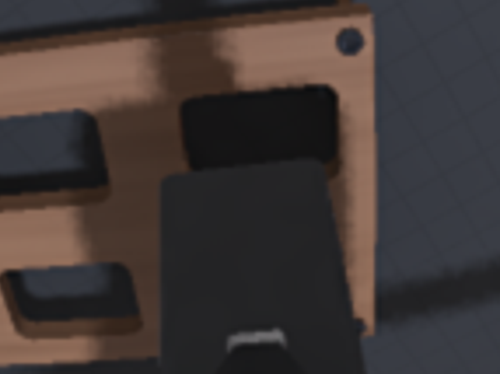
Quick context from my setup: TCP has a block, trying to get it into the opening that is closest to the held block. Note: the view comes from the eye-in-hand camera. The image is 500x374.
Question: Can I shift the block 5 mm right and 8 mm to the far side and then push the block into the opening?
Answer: Not yet. That move goes the wrong way. Tilt the block's rear end 11° to the near side, pivoting on its tip. Move the block 5 mm right and 8 mm to the near side. Then push it straight in.

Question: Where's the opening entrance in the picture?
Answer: (261, 140)

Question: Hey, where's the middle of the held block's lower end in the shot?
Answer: (245, 204)

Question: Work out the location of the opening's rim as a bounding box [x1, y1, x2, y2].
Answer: [174, 81, 342, 195]

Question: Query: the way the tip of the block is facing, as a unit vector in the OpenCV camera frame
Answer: [-0.05, -0.65, 0.76]

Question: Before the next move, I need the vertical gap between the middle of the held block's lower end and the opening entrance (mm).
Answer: 14 mm

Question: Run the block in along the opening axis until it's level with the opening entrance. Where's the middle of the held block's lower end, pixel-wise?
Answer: (242, 171)

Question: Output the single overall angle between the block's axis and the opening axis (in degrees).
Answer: 11°
